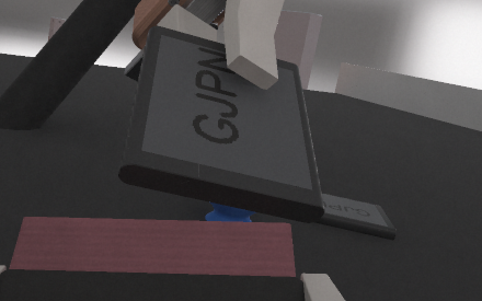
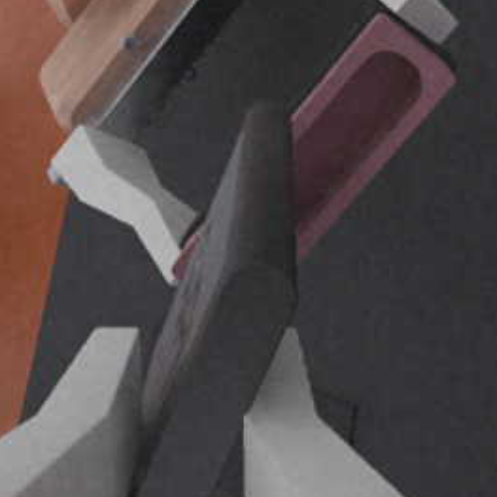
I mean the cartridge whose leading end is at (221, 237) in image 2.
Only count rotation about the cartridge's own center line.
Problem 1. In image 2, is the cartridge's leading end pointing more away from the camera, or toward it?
Away
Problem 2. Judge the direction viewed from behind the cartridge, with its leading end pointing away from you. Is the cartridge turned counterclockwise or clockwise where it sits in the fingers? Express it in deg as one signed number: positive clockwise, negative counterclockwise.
22
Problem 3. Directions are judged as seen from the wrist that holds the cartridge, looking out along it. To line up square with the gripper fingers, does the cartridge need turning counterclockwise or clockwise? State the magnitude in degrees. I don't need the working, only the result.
22 degrees counterclockwise
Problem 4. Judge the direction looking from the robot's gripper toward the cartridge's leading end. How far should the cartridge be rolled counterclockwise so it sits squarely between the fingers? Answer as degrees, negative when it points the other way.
22
